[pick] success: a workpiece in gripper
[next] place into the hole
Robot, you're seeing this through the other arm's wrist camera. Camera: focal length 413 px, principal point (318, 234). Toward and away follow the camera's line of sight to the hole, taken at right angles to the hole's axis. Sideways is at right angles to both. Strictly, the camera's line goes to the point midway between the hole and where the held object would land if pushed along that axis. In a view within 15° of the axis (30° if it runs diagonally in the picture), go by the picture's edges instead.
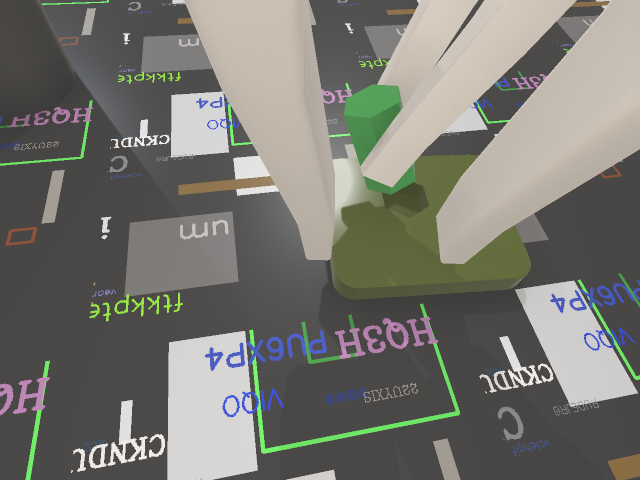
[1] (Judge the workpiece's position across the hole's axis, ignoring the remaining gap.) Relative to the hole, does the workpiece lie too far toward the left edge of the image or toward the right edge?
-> It lies too far toward the left edge.
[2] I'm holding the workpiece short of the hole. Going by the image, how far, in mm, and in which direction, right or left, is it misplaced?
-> 11.7 mm, left
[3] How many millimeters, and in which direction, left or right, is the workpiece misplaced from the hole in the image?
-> 11.7 mm, left
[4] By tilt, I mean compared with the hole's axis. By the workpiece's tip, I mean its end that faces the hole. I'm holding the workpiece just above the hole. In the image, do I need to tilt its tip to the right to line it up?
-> No
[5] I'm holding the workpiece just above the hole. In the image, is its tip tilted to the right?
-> Yes
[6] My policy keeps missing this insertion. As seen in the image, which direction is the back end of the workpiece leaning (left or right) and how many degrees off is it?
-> Left, 24 degrees
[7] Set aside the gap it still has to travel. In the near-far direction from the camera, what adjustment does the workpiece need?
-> Move it farther from the camera.
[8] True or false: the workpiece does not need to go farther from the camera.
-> False
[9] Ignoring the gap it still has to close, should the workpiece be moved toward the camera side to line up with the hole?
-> No
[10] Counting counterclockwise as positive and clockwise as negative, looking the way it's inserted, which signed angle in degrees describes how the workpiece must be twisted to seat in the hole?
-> 11°
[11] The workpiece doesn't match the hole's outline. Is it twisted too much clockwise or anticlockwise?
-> clockwise
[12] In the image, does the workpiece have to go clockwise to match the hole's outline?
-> No.
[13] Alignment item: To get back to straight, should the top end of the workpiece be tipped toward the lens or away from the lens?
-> The top end should be tipped 2° toward the lens.
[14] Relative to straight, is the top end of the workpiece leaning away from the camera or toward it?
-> It leans 2 degrees away from the camera.
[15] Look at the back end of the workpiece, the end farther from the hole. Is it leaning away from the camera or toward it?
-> Away
